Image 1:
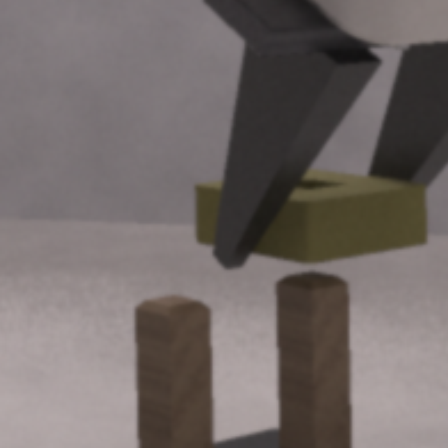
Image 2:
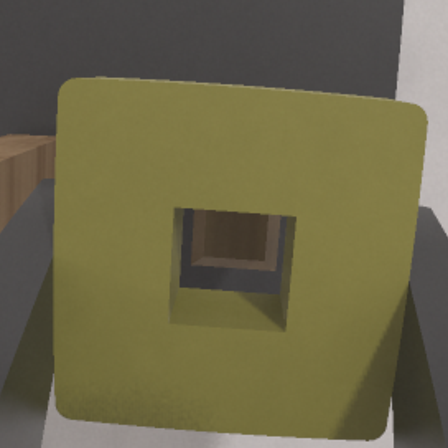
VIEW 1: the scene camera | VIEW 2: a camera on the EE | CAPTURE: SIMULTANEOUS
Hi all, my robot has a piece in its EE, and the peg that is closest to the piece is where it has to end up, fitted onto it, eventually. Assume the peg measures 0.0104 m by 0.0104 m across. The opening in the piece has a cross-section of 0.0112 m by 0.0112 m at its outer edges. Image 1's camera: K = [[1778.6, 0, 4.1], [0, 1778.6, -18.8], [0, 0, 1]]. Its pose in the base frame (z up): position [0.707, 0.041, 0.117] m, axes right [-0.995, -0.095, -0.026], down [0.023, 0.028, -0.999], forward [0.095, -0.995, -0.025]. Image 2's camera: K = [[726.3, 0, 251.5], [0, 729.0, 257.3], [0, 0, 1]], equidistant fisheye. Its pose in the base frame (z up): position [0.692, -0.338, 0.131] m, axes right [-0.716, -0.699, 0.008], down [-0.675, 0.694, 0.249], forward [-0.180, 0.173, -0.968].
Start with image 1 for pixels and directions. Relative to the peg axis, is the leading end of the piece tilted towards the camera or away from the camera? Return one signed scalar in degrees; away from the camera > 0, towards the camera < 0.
0
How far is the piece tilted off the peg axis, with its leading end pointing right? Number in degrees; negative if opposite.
0
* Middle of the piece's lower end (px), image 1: (310, 243)
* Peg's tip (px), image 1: (312, 275)
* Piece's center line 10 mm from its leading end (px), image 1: (309, 194)
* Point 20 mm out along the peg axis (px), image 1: (309, 177)
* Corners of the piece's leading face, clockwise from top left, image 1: (192, 242), (312, 224), (431, 244), (308, 265)
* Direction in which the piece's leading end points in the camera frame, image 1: [0.03, 1.00, 0.03]
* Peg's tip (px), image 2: (236, 228)
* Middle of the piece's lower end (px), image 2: (233, 241)
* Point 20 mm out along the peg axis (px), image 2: (233, 275)
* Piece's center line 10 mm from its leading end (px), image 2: (231, 265)
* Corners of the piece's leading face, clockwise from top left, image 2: (87, 76), (402, 100), (366, 392), (79, 371)
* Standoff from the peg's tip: 6.6 mm
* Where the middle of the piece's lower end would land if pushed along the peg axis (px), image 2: (234, 228)
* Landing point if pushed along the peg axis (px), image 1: (311, 275)
